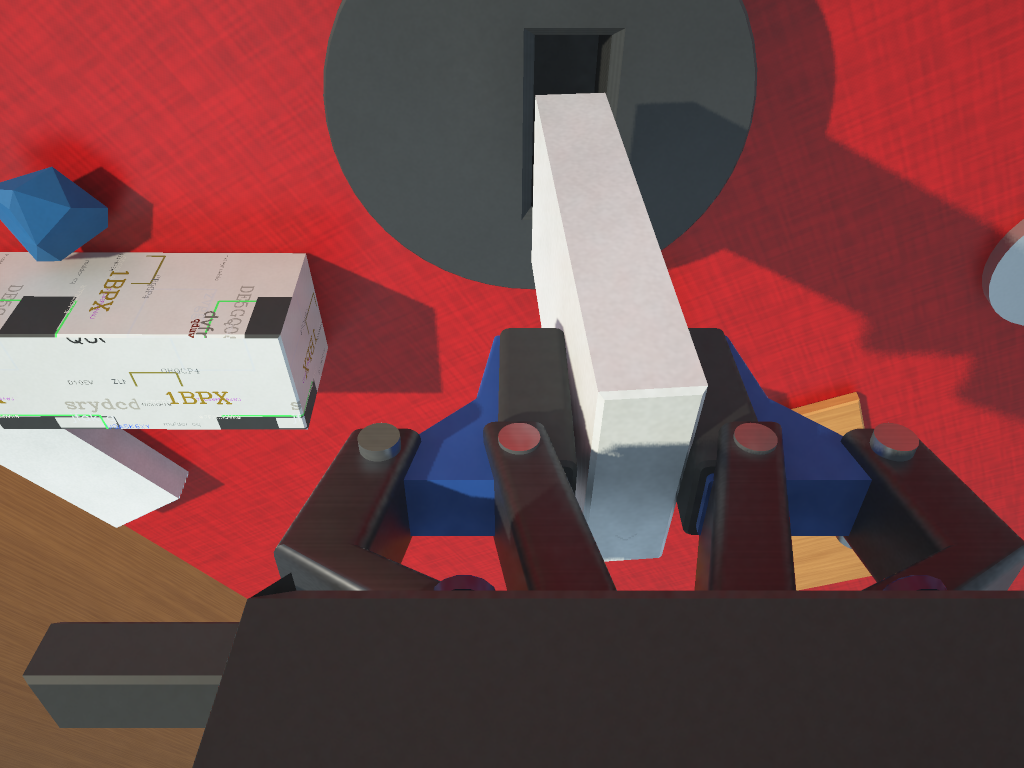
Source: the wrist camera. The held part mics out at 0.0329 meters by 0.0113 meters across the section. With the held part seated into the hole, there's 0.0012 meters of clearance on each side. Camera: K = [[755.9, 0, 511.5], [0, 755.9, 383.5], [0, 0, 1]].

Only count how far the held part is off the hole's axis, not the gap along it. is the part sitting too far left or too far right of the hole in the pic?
too far left
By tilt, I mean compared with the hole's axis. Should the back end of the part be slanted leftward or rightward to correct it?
It should be slanted leftward.
